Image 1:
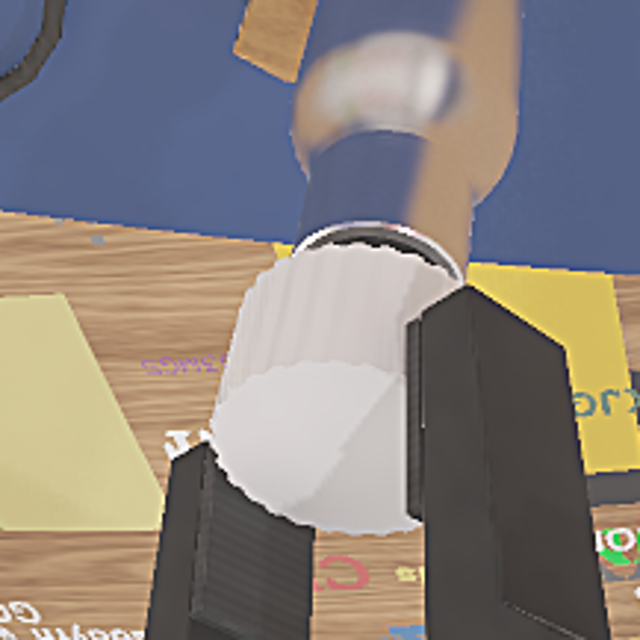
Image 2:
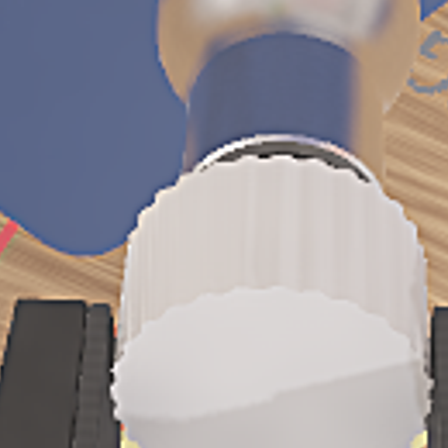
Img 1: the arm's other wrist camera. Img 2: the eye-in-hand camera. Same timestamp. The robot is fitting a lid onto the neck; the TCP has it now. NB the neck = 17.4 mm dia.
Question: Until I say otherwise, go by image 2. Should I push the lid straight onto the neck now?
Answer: Yes. It's lined up and straight, so guide it straight on.
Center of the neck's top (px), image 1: (375, 290)
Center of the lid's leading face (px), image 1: (365, 337)
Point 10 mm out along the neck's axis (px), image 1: (362, 365)
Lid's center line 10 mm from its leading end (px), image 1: (352, 416)
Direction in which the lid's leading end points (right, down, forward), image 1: [0.09, -0.53, 0.84]
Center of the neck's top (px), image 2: (282, 217)
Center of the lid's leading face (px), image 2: (275, 268)
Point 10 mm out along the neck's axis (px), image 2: (280, 302)
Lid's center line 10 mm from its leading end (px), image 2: (272, 357)
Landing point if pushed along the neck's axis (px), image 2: (277, 218)
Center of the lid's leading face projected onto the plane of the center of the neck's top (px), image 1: (372, 293)

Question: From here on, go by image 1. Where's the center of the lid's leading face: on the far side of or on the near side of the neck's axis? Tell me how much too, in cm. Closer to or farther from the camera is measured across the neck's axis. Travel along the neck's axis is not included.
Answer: 0.04 cm to the far side
